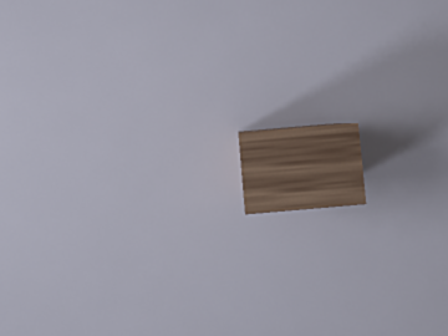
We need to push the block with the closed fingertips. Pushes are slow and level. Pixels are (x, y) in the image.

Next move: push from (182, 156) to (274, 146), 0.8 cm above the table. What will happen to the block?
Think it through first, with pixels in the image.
In the image, it goes mostly right.
The center of mass is at (294, 163). Projected to the push's height, it's at (289, 160).
The push's line passes above the center of mass.
Pushing right, above the center of mass, turns it clockwise.
Answer: It slides, and turns clockwise by about 25° (seen from above).
